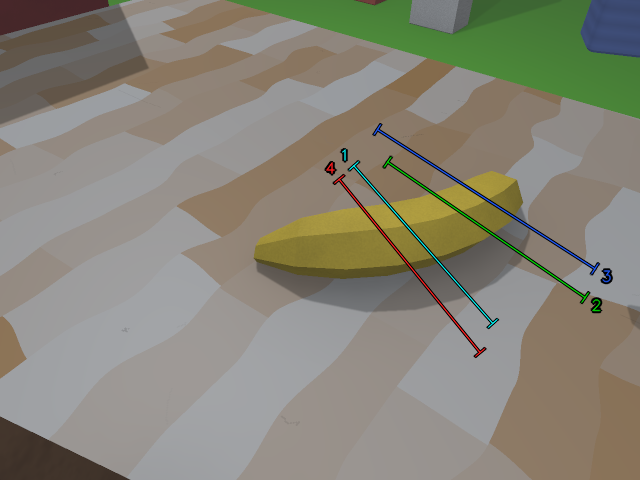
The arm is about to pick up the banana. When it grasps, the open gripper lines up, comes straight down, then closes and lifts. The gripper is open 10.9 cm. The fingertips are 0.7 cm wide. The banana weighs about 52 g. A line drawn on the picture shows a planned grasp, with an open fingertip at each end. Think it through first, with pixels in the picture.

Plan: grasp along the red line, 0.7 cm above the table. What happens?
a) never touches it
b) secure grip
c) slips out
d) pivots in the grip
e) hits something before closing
Open fingertips: (339, 179) and (480, 352)
Way in: clear.
The fingers overlap it by 1.8 cm from their tips.
Width at the pads: 2.9 cm
Once gripped, the pads press on it head-on.
Weight: about 52 g
Center of mass: (416, 226), 1.3 cm horizontally from the middle of where it's gripped
The pads can hold that.
Answer: b
